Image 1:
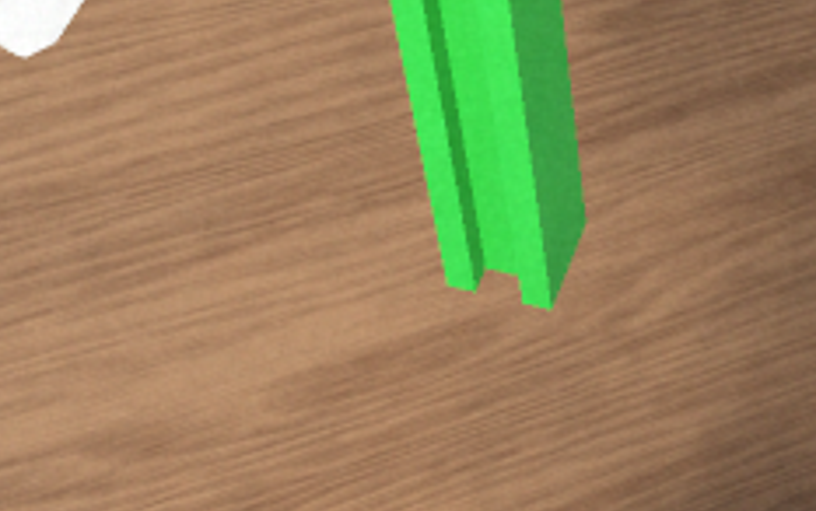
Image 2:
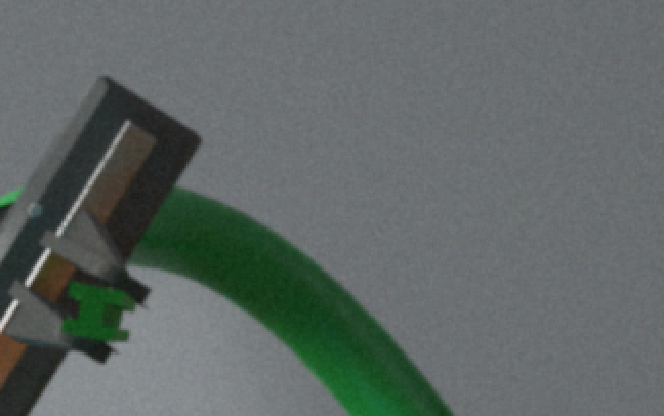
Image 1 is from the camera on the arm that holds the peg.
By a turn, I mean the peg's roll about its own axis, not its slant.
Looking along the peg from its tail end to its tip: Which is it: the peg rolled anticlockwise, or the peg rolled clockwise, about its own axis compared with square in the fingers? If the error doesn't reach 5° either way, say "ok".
Clockwise
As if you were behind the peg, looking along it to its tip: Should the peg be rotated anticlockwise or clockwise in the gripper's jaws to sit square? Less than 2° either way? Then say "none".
Anticlockwise
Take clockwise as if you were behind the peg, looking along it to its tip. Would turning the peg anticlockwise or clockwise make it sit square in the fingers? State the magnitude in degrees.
Anticlockwise, 20°
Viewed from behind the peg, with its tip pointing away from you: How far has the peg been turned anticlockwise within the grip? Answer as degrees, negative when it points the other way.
-20
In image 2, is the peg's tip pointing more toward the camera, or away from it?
Toward
